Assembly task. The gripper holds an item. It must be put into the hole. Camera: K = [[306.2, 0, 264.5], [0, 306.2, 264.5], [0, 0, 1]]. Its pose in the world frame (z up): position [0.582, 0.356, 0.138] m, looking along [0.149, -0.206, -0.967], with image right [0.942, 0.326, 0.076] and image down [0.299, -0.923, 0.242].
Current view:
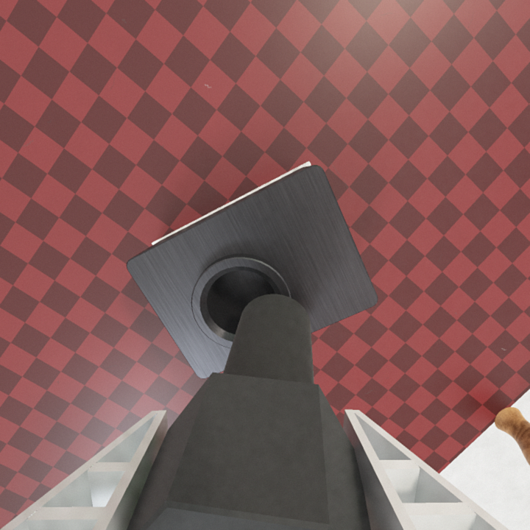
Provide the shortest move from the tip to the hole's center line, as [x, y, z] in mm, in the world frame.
[-13.0, 2.0, -0.8]
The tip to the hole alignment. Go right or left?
left
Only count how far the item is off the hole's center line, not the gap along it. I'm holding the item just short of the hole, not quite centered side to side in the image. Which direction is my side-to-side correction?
Leftward.
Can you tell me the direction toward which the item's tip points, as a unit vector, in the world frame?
[0.11, 0.21, -0.97]
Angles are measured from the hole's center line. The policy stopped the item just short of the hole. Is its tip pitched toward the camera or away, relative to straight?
Its tip is pitched toward the camera.
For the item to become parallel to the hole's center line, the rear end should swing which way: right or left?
right
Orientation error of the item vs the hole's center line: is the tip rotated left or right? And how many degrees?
right, 5°
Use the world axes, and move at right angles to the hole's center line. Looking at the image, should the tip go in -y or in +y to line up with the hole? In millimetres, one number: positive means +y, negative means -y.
2.0
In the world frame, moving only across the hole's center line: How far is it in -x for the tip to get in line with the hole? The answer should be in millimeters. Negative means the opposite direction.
13.0
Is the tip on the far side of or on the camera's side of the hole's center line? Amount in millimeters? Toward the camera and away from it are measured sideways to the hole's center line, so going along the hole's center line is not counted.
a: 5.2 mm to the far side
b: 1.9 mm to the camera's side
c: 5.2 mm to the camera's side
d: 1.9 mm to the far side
a
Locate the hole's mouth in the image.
[241, 306]
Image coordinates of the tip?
[275, 325]
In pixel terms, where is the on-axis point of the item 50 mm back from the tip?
[256, 471]
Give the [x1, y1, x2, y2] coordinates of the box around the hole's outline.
[205, 272, 277, 337]
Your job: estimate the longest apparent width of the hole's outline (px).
72 px
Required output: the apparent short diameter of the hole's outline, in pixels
65 px
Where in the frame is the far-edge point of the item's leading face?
[272, 353]
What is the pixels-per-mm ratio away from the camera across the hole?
2.7
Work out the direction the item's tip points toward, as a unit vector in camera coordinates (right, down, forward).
[0.10, -0.39, 0.91]
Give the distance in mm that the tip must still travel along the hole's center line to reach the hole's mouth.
1.9 mm
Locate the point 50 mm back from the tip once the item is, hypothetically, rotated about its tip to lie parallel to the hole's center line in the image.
[279, 451]
